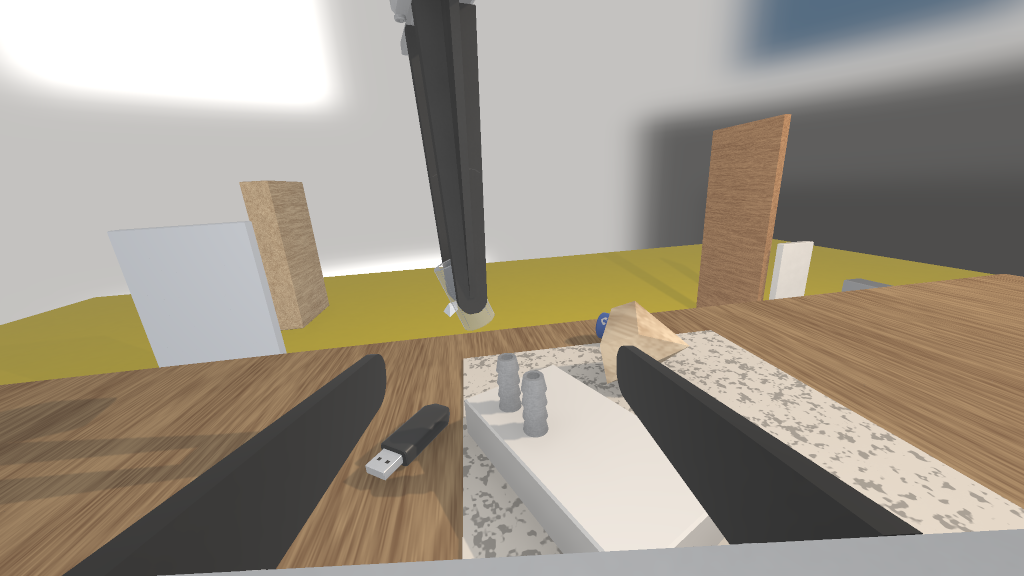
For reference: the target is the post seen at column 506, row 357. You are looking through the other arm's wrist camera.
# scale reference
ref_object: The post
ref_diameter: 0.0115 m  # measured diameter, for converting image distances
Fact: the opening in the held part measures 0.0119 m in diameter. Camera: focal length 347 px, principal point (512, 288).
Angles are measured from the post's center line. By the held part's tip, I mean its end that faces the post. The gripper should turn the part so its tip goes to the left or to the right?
So the tip goes to the left.
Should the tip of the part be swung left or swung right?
It should be swung left.
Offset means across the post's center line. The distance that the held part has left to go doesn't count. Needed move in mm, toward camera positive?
14.9 mm
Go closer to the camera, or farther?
Closer.
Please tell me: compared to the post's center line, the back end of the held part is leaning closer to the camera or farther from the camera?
Closer
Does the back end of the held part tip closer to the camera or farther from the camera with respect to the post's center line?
Closer
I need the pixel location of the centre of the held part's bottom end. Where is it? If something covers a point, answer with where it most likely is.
(479, 321)
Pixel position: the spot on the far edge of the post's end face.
(506, 352)
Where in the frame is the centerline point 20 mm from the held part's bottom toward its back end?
(462, 287)
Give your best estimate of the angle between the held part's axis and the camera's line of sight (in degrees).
68
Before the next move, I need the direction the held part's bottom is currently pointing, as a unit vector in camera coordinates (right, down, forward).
[0.39, 0.86, 0.34]
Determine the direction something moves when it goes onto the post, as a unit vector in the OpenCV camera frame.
[0.06, 0.96, 0.28]
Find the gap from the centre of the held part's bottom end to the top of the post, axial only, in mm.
13.9
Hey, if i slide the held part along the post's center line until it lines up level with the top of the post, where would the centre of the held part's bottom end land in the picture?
(481, 345)
